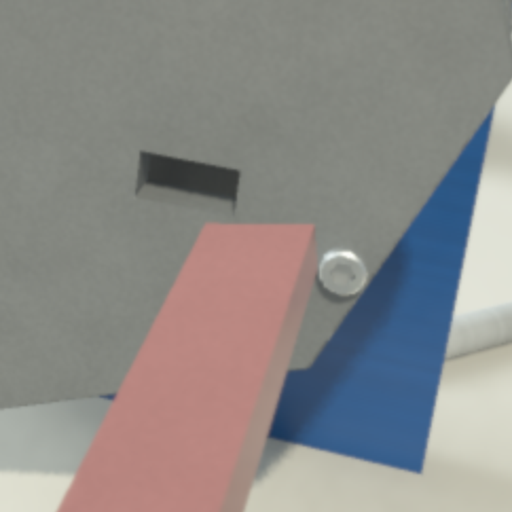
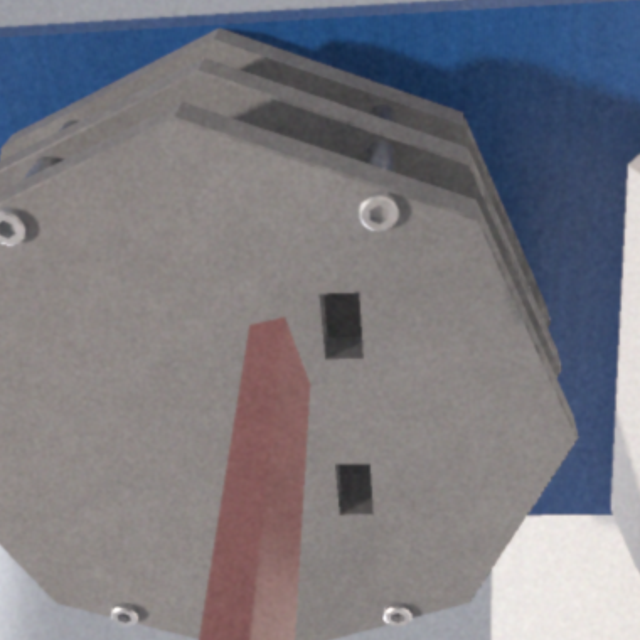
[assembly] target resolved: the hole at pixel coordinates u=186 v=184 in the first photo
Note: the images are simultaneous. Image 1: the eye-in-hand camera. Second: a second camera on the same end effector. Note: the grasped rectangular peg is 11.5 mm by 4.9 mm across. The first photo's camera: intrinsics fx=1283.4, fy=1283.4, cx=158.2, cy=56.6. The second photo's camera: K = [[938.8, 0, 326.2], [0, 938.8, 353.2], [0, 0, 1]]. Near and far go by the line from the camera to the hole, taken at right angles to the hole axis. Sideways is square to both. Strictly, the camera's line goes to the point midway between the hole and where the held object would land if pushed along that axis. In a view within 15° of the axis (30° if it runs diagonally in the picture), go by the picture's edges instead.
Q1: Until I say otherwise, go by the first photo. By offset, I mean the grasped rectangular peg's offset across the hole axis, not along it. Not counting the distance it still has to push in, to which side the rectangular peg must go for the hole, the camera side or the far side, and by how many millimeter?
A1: To the far side, 10 mm.
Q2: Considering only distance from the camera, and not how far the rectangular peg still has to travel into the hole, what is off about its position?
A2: It is too close to the camera
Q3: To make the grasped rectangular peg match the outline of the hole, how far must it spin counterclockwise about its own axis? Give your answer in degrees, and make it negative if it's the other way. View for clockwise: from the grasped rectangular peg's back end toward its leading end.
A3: -12.1
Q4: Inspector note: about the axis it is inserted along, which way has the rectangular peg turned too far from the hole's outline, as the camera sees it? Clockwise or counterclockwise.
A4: counterclockwise
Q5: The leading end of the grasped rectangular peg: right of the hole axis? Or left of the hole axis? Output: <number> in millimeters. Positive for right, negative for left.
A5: 11
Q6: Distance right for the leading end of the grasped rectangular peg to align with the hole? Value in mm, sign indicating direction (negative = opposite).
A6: -11
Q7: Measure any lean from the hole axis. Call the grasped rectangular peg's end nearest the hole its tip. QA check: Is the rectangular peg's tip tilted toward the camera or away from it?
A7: The tip is tilted 2.0° toward the camera.
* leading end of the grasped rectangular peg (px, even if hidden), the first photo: (261, 244)
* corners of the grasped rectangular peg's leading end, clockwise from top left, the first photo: (210, 225), (311, 226), (314, 262), (214, 260)
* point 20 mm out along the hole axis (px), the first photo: (146, 247)
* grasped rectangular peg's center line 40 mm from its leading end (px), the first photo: (168, 473)
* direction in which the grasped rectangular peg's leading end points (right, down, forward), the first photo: [0.25, -0.30, 0.92]
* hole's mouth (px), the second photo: (341, 326)
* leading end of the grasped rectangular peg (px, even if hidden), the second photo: (280, 353)
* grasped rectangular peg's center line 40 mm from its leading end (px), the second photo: (255, 585)
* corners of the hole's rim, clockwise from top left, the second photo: (319, 293), (359, 292), (363, 358), (325, 359)
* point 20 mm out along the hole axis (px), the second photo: (335, 402)
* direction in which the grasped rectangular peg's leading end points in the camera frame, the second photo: [0.02, -0.58, 0.81]
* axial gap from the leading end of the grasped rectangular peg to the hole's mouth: 26 mm
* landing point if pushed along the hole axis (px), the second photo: (297, 257)
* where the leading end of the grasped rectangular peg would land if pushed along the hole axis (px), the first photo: (297, 159)
